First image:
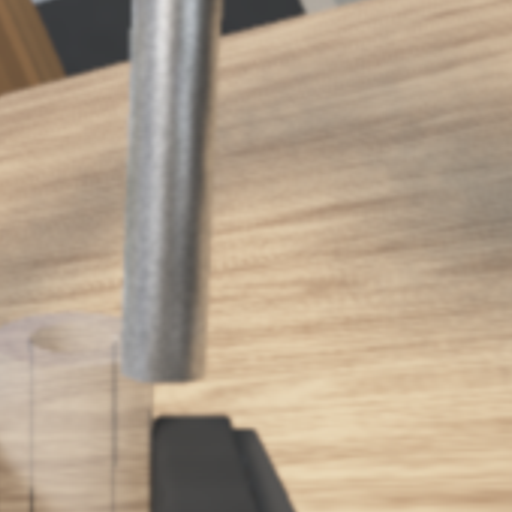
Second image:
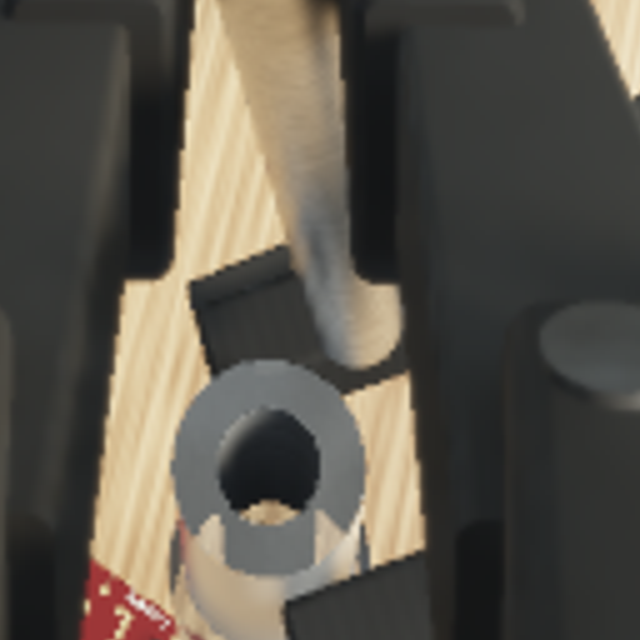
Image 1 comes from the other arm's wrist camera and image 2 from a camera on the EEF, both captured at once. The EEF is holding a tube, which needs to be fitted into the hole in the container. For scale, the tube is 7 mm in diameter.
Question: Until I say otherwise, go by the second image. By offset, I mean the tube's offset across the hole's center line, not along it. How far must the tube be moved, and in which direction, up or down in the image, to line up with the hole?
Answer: 10.0 mm down
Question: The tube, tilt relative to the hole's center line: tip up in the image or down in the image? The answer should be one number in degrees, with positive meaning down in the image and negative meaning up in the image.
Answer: 0
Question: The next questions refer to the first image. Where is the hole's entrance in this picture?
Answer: (72, 338)
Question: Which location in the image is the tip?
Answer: (162, 372)
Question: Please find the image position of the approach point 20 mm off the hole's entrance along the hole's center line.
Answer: (72, 116)
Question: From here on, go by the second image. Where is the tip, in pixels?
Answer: (356, 318)
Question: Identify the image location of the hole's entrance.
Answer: (268, 465)
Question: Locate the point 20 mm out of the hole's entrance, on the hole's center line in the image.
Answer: (267, 391)
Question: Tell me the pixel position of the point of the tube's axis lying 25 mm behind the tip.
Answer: (330, 208)
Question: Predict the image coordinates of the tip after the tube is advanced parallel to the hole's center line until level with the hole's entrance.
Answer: (356, 320)
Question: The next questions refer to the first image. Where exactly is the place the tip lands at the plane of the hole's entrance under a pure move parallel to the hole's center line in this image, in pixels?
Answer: (162, 377)
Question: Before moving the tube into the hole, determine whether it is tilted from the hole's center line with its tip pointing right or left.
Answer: left
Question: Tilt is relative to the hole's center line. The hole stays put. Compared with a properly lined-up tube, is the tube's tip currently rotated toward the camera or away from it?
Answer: The tip is rotated 5° toward the camera.
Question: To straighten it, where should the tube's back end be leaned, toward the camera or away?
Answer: It should be leaned toward the camera.
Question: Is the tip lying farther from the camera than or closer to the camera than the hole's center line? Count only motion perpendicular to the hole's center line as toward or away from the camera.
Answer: closer
